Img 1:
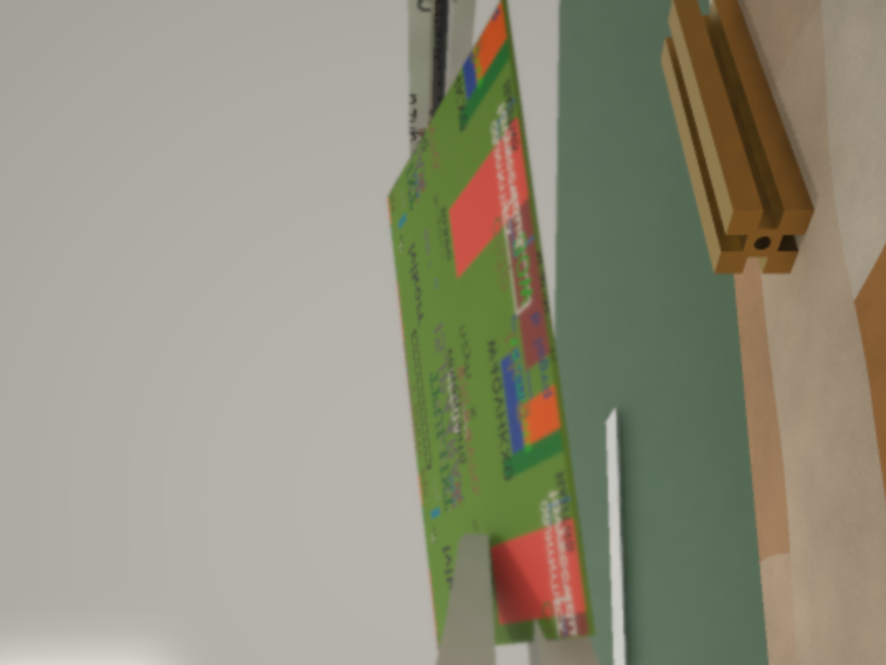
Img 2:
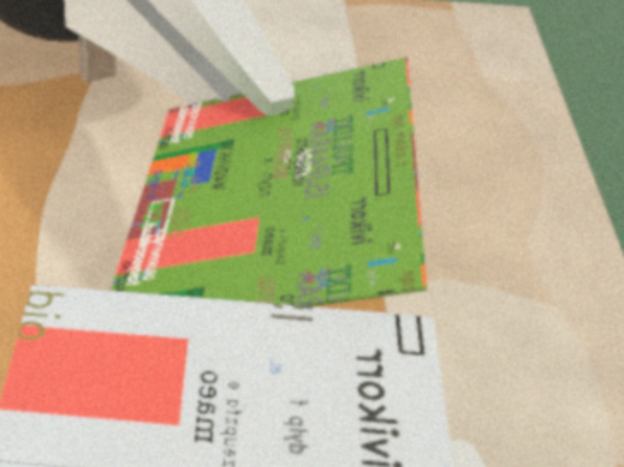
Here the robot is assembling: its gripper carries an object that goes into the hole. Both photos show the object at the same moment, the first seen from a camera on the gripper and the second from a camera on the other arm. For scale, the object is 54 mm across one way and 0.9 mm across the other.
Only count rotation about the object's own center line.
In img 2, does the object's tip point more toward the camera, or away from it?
Toward

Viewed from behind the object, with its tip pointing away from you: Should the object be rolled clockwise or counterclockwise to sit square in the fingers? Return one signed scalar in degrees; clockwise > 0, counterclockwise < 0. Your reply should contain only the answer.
-19
